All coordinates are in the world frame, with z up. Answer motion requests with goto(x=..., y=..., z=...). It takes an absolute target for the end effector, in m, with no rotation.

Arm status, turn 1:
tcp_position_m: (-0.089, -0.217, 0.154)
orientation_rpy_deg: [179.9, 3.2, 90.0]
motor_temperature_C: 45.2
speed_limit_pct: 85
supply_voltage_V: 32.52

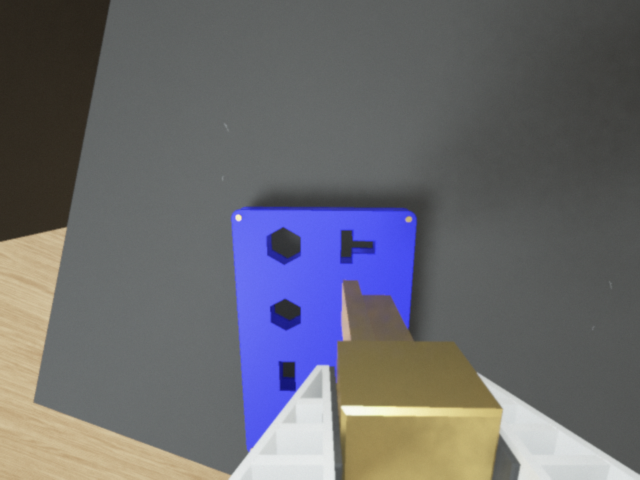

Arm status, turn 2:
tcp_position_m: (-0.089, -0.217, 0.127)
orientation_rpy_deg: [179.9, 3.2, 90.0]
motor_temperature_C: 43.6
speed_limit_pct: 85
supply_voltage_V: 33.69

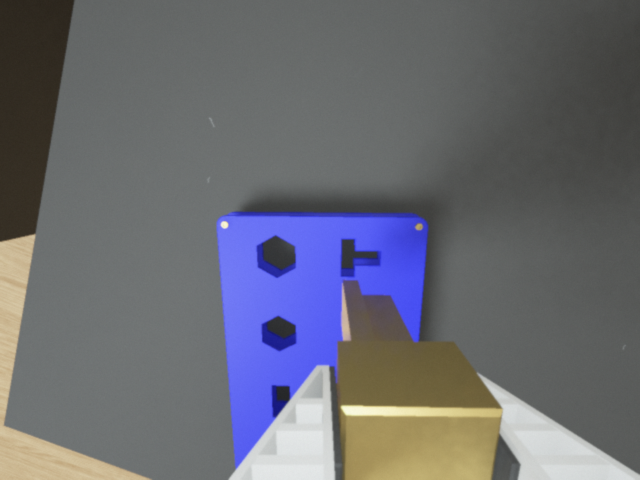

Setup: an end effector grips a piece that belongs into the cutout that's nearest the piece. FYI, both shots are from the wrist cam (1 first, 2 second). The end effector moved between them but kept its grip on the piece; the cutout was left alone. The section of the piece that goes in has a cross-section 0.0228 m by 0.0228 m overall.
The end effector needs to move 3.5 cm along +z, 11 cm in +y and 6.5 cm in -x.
goto(x=-0.154, y=-0.107, z=0.162)
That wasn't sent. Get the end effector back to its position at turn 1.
goto(x=-0.089, y=-0.217, z=0.154)
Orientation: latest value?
[179.9, 3.2, 90.0]
